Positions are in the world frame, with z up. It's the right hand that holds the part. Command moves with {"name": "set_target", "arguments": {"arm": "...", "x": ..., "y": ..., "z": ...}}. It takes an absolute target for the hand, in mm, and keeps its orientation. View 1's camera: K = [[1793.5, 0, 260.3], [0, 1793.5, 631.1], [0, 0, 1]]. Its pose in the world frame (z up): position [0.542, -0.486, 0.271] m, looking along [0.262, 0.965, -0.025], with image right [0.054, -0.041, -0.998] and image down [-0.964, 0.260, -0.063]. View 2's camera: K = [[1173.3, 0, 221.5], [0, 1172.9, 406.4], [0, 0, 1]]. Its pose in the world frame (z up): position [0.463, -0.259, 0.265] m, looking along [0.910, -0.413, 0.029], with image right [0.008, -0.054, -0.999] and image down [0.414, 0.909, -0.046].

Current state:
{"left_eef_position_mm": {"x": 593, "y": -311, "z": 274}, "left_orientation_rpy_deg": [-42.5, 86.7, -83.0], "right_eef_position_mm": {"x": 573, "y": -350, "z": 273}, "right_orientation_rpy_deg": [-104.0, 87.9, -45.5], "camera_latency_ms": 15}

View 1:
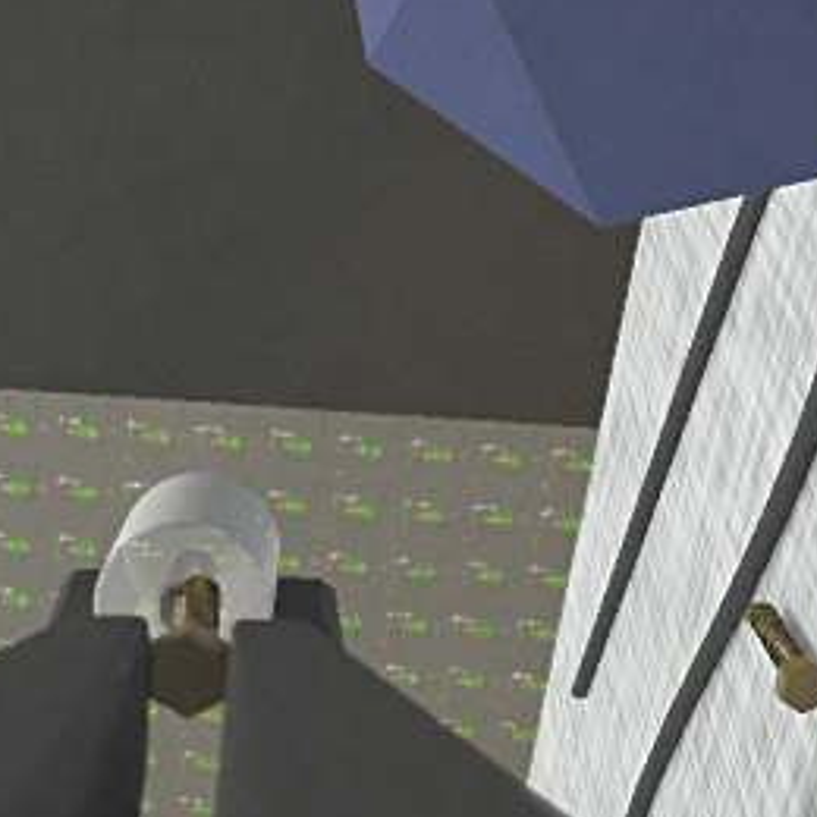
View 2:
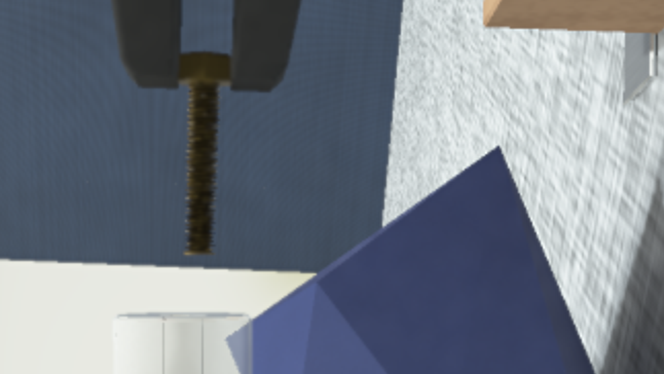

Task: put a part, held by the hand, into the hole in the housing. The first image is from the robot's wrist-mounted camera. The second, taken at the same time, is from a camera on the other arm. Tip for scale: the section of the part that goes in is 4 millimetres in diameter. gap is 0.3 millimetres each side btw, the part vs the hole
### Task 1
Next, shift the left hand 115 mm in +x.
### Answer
{"name": "set_target", "arguments": {"arm": "left", "x": 708, "y": -311, "z": 274}}
